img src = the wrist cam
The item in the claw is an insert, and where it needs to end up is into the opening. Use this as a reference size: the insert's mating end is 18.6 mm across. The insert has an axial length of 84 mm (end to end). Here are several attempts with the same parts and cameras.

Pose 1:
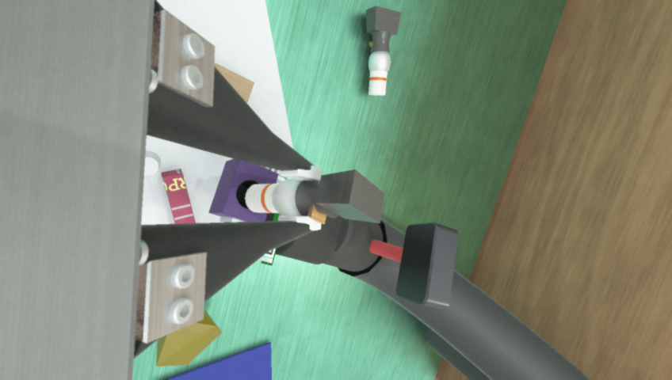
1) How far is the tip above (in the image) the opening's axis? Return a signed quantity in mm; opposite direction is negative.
-2.8
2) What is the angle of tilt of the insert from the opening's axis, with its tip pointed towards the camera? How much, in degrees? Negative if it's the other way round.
15
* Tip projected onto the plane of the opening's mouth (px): (253, 198)
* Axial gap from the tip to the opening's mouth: 4.6 mm

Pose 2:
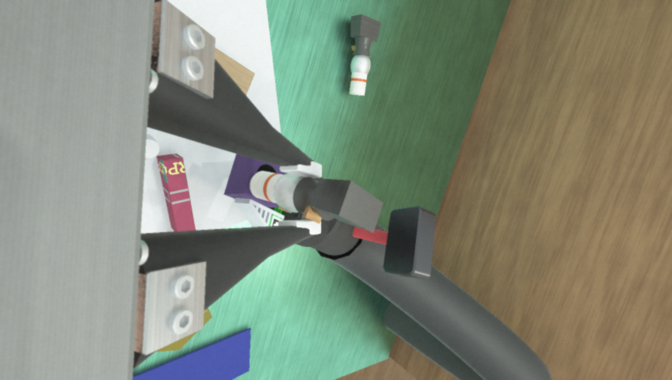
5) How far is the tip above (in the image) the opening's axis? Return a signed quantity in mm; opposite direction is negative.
-4.5
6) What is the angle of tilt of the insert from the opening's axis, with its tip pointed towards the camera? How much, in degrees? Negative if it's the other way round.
-3
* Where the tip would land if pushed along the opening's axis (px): (253, 185)
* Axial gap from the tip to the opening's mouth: 8.8 mm

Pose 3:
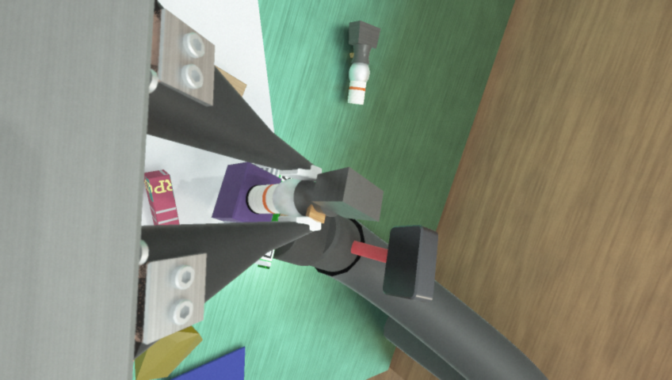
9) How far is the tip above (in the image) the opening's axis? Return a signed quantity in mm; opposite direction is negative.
0.0
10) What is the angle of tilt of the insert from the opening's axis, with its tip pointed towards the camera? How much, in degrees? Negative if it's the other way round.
0
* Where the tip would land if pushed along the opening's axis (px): (257, 199)
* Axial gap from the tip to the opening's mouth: 1.6 mm

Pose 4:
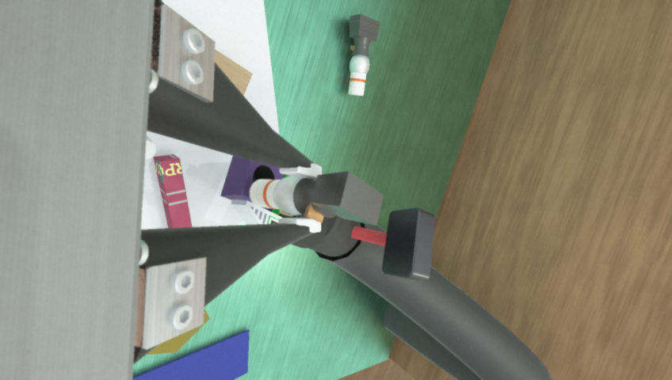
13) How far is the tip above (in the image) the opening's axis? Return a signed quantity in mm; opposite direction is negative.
-9.7
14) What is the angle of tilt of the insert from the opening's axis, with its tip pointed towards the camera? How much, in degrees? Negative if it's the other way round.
-2
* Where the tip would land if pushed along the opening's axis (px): (253, 193)
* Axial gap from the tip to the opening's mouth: 8.1 mm
